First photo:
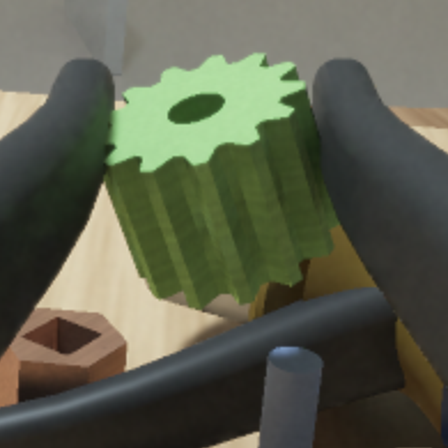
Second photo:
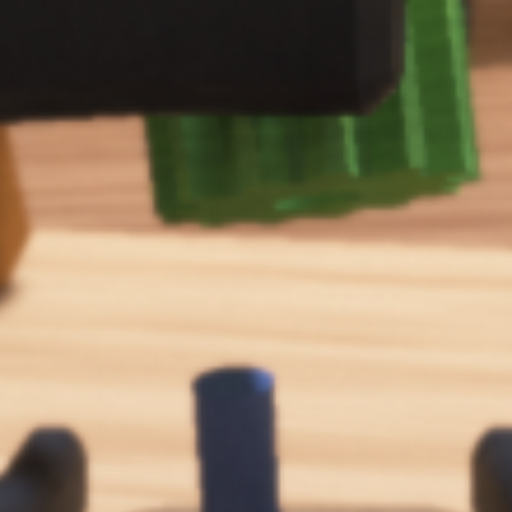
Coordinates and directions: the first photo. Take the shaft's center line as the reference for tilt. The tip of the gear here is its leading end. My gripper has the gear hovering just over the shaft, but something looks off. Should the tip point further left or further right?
Further left.
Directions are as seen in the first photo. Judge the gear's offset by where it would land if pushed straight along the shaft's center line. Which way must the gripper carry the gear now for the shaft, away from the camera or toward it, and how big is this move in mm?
Toward the camera, 4.9 mm.
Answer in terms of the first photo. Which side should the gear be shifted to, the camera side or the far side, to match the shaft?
The camera side, 4.9 mm.
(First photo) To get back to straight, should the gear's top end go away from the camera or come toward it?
Away
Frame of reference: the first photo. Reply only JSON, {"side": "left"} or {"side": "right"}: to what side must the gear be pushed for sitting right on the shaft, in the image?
{"side": "right"}
